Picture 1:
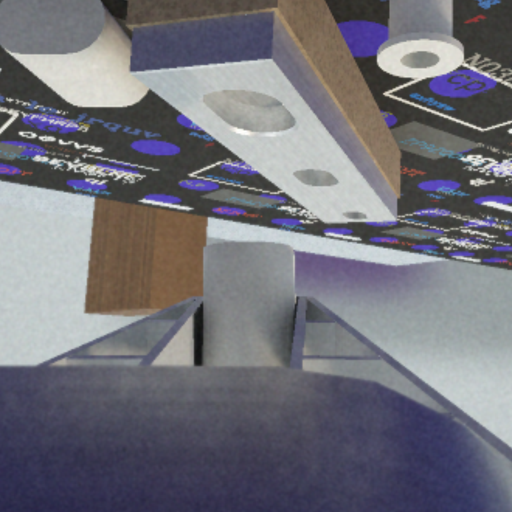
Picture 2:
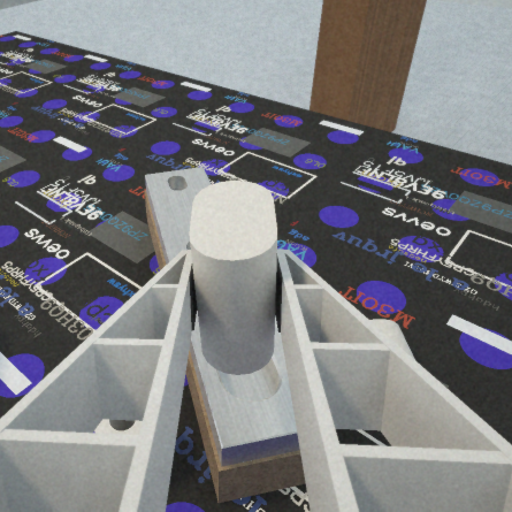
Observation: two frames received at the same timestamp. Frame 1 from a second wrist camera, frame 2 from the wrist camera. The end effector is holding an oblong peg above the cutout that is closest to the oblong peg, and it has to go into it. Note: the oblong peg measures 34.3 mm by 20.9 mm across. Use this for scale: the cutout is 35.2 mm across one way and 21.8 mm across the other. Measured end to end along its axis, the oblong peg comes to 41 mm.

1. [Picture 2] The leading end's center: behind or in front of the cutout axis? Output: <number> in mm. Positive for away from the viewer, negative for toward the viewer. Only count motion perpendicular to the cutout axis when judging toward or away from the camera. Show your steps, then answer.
Picture 2: leading end at [237, 327], cutout at [244, 360]
Picture 1: leading end at [251, 252], cutout at [251, 115]
Let g be the gap along the axis, d the offset away from picture 2's camera, and s the offset to the right in picture 2
s ≈ -3.1 mm
In picture 2 it looks 9.3 mm out along the axis: 0.62 g + 0.78 d + 0.01 s = 9.3
In picture 1 it looks 32.9 mm out along the axis: 0.94 g + 0.35 d + 0.02 s = 32.9
Solving: g = 43.5 mm, d = -22.6 mm
Answer: -22.6
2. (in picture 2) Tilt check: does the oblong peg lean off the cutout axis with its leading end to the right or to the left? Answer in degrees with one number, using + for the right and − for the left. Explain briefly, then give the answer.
Leading end at [237, 327]
30 mm back along its center line: [234, 249]
If it were straight, that would be at [240, 249]
The difference has a component of 6.5 px to the left
At about 3.85 px/mm, that's 6.5 / 3.85 = 1.7 mm
Its rear end leans asin(1.7 / 30) = 3° that way, so its leading end points to the right
Answer: 3
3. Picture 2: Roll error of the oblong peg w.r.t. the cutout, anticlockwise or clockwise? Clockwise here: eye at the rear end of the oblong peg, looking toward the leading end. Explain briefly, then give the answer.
Across its leading end, its midline runs from [202, 327] to [272, 327]
Matched to the cutout, that would run from [203, 334] to [270, 320]
So it's rolled about 16° clockwise
Answer: clockwise
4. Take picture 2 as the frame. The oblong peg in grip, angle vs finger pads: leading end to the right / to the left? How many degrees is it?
right, 1°
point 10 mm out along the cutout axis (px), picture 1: [249, 148]
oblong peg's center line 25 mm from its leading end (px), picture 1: [251, 356]
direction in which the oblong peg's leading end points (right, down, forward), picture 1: [-0.02, -0.99, 0.16]
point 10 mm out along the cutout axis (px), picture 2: [245, 343]
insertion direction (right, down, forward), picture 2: [0.05, 0.79, 0.61]
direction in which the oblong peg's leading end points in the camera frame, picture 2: [0.11, 0.80, 0.60]
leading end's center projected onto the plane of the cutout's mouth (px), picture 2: [233, 410]
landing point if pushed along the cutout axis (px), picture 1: [259, 84]
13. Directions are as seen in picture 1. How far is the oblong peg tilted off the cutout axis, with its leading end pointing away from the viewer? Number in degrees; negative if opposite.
0
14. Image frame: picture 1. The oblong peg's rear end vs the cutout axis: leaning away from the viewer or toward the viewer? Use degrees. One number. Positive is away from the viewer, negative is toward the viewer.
0
